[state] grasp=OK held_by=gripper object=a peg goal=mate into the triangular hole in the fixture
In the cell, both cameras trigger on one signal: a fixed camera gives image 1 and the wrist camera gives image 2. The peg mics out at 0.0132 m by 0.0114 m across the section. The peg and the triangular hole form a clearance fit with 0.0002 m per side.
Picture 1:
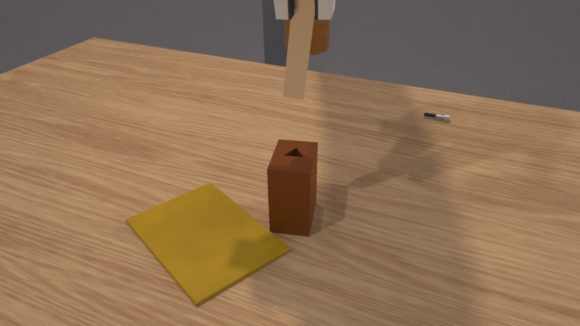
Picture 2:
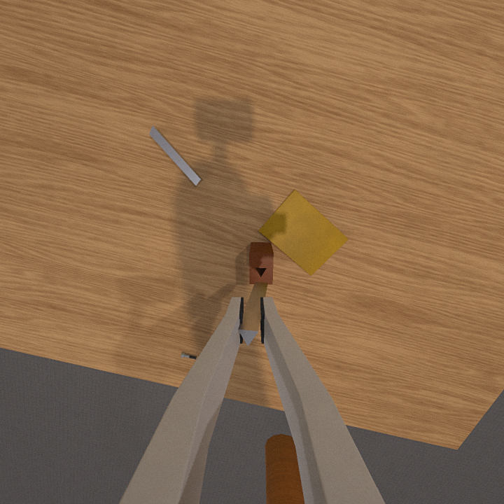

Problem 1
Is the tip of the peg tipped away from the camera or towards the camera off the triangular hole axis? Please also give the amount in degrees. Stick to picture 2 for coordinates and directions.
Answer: 3° away
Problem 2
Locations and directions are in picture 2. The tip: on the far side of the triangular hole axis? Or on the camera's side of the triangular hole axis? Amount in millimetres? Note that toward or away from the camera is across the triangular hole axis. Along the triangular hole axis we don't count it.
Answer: 0.9 mm to the camera's side
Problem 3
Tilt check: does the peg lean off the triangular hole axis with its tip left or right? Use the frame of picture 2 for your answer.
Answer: Right
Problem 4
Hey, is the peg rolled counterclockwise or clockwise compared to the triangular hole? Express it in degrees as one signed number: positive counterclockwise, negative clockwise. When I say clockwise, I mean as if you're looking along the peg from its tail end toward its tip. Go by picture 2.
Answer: 0
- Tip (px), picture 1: [294, 95]
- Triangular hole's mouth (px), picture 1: [294, 153]
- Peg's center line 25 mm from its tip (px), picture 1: [298, 58]
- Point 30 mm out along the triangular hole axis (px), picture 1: [294, 114]
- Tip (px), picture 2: [261, 285]
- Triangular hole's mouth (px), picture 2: [260, 271]
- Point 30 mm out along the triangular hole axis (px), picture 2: [261, 281]
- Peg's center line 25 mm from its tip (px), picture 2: [258, 296]
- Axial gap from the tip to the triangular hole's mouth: 43.4 mm
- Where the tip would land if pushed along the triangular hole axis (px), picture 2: [260, 270]
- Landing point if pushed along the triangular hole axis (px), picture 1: [294, 154]
